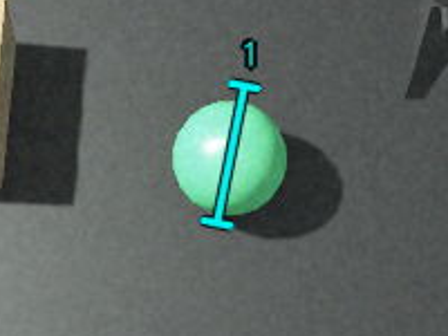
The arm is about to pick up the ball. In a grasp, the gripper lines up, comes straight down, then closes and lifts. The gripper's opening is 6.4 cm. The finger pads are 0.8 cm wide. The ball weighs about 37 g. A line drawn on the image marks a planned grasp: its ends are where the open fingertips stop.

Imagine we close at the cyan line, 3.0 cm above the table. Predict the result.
It's held firmly, and lifts cleanly.
